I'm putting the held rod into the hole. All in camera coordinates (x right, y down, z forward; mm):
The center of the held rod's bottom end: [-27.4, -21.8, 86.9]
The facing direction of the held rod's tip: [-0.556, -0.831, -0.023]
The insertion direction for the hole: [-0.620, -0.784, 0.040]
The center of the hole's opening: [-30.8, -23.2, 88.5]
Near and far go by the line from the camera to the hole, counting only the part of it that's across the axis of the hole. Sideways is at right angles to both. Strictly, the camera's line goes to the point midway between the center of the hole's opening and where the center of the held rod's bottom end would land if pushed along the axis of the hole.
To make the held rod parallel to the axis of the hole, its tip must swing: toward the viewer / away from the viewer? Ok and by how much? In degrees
4° away

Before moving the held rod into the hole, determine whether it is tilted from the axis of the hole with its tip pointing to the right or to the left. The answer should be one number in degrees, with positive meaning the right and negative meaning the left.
+4

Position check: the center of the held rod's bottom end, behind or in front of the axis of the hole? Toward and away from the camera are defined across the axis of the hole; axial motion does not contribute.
In front

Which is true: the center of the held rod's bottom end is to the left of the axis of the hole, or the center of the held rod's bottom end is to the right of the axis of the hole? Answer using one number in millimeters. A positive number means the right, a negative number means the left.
+1.6
